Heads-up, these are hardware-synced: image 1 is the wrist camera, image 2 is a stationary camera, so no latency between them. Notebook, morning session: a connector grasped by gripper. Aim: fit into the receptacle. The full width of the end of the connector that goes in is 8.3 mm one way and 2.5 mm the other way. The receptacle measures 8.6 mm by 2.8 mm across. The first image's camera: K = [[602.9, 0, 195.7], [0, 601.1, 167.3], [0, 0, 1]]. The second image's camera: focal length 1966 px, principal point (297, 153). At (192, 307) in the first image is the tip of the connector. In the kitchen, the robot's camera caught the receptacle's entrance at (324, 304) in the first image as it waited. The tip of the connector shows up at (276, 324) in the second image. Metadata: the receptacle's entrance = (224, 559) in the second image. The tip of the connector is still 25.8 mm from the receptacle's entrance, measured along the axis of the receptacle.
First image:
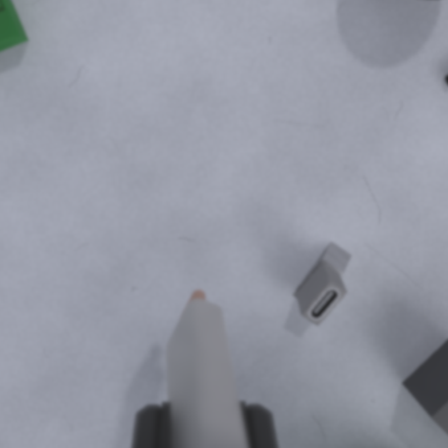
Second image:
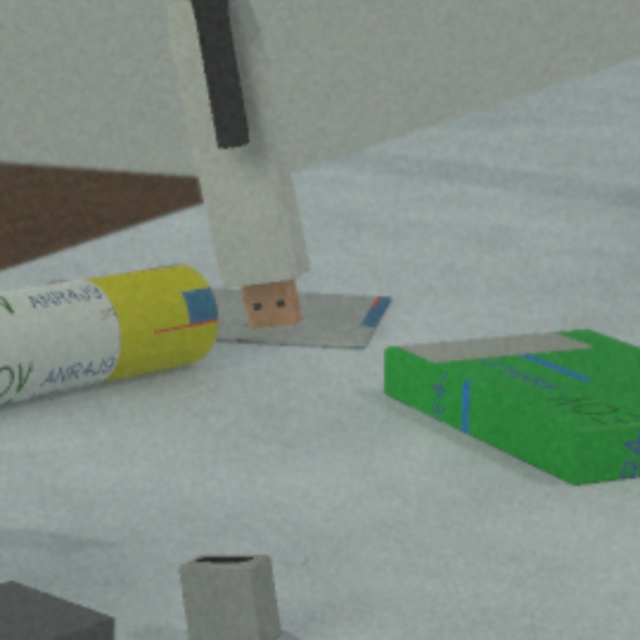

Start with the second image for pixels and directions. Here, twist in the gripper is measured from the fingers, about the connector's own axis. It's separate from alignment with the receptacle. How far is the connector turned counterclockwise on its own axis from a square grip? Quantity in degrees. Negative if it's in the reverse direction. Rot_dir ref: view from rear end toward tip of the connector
-25
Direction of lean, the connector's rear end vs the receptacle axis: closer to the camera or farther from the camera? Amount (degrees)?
6° closer
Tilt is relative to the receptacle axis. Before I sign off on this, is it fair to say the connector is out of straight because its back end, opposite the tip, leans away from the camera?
No
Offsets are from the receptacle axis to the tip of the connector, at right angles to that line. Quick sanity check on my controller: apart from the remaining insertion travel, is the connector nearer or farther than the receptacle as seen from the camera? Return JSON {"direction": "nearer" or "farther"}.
{"direction": "farther"}
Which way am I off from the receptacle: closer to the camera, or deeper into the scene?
Deeper into the scene.
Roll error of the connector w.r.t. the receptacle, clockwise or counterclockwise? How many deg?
10° counterclockwise
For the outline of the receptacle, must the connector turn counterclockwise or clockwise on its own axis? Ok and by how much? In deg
10° clockwise
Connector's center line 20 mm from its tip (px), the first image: (198, 376)
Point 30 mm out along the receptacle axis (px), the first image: (349, 381)
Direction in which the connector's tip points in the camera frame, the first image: [-0.06, -0.33, 0.94]
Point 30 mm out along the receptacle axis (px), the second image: (191, 331)
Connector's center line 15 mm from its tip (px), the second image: (255, 224)
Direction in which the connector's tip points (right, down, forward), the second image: [0.20, 0.97, 0.14]
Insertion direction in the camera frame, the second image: [0.14, 0.99, 0.03]
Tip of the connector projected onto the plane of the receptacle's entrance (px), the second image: (301, 500)
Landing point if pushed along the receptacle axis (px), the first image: (197, 252)
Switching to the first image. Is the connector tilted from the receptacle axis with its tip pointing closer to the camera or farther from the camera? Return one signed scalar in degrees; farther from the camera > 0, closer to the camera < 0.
-5
